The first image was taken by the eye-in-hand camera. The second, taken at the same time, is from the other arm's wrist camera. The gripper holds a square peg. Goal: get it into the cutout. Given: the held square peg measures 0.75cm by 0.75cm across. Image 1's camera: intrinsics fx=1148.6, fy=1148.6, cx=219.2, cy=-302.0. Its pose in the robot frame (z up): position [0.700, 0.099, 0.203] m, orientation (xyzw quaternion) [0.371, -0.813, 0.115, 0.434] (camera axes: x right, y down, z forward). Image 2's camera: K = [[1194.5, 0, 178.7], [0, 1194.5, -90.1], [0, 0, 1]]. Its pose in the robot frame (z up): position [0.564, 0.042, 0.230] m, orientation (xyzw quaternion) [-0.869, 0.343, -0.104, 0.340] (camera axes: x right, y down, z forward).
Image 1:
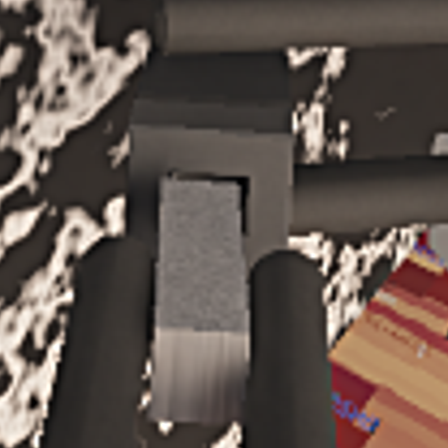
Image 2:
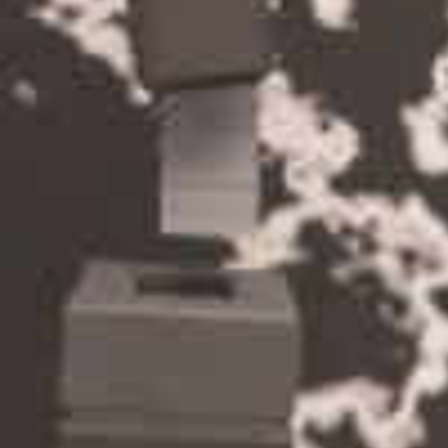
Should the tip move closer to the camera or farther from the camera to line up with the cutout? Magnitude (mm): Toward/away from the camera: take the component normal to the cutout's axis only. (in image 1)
1.8 mm farther
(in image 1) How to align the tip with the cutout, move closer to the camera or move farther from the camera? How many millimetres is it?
1.8 mm farther
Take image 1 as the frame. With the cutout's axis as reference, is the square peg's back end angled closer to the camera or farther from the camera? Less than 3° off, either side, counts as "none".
none
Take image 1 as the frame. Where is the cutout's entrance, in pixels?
(206, 213)
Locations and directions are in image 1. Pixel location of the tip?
(197, 217)
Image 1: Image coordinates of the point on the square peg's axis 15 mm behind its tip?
(198, 306)
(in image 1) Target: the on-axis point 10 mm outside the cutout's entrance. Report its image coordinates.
(202, 264)
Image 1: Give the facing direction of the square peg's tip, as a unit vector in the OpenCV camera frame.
[-0.03, -0.06, 1.00]
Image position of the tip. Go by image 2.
(209, 224)
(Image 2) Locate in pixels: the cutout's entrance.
(183, 285)
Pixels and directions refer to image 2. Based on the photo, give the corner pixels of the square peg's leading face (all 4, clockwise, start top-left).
(165, 213), (254, 216), (256, 236), (160, 233)
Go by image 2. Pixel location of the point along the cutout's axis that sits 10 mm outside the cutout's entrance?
(189, 160)
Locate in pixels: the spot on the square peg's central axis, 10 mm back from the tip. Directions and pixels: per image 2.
(212, 101)
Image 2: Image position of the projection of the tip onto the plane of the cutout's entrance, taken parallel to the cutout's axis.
(206, 284)
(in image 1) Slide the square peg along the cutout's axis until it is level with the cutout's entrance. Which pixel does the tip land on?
(199, 195)
